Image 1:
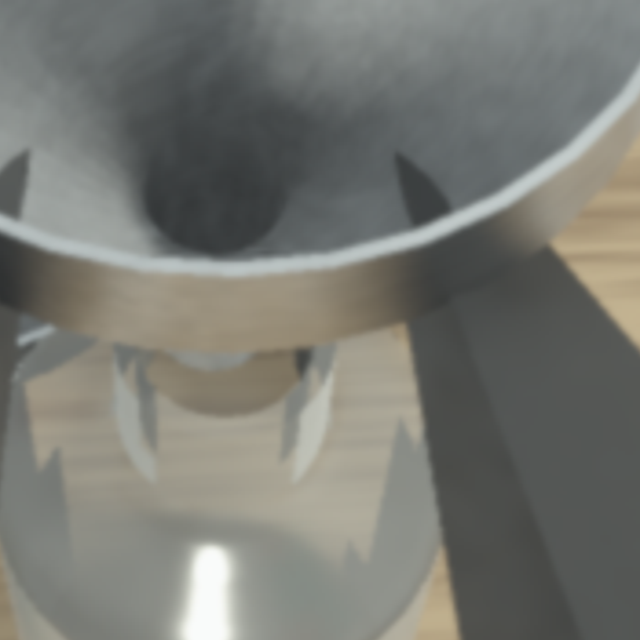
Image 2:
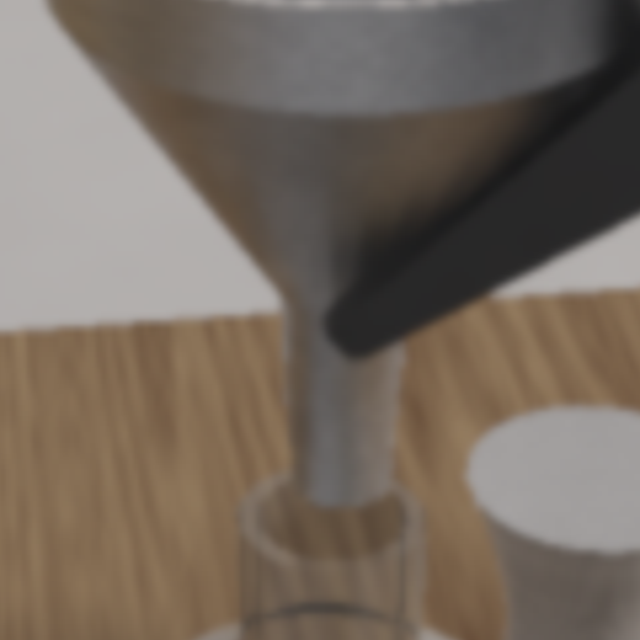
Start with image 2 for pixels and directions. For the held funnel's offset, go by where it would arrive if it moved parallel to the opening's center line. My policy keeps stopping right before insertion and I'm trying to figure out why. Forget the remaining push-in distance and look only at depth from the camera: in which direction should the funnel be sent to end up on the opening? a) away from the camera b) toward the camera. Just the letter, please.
a
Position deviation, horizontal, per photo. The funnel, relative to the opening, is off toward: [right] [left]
Right
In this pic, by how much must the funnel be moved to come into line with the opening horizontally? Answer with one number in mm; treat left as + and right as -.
+0.9 mm
